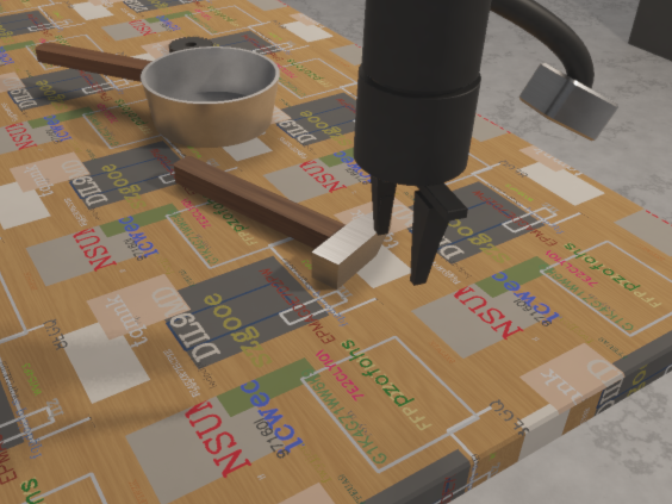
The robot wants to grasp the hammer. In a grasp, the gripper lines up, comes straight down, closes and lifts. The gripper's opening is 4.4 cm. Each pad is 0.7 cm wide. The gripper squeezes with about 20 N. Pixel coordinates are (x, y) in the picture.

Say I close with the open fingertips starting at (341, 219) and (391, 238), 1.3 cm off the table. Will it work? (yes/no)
yes
